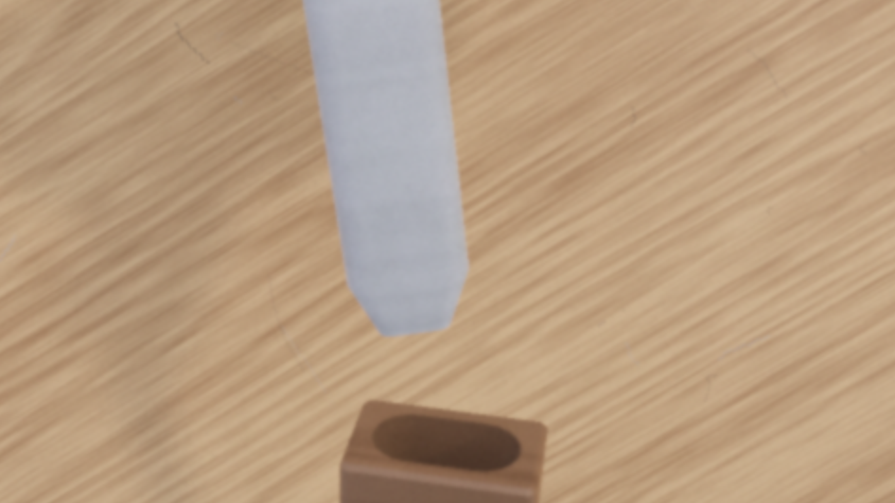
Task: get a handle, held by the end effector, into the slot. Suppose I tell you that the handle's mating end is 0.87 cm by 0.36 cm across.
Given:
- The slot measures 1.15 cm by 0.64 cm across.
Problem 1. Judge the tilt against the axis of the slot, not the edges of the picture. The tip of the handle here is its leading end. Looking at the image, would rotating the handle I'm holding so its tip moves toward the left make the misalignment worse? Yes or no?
No

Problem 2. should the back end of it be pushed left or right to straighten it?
right

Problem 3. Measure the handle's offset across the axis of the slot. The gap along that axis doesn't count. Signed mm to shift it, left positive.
-2.8 mm

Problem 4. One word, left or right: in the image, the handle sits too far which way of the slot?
left

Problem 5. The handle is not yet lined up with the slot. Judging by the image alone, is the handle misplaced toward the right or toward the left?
Toward the left

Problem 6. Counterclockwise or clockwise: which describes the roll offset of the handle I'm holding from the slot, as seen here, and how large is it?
Counterclockwise, 14°.

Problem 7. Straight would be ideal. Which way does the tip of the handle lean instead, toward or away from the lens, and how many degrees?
Toward the lens, 6°
